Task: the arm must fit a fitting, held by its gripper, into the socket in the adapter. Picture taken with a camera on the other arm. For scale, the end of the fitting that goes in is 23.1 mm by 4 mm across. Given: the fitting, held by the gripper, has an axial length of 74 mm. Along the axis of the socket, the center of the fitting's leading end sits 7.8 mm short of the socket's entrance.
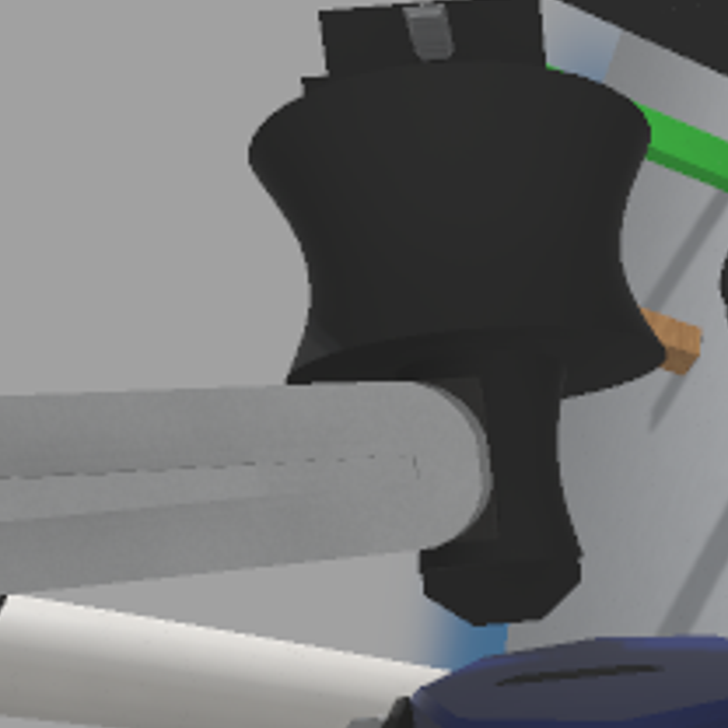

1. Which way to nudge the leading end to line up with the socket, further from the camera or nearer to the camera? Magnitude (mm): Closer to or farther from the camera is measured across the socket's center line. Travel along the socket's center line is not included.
Unclear from this view: somewhere between 8.0 mm nearer and 2.0 mm further. A closer look or another angle would help.
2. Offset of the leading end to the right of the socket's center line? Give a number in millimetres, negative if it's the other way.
-9.7
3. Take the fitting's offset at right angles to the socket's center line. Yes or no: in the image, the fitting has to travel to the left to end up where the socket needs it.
No
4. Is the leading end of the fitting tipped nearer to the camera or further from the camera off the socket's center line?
Nearer
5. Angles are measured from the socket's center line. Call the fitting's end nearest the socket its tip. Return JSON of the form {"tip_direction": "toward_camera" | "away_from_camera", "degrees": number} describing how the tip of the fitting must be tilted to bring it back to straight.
{"tip_direction": "away_from_camera", "degrees": 8}
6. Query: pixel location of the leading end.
[508, 623]
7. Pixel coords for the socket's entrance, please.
[579, 673]
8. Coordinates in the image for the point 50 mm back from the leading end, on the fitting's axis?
[465, 256]
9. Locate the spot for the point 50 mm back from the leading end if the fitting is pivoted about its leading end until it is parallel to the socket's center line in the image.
[462, 239]
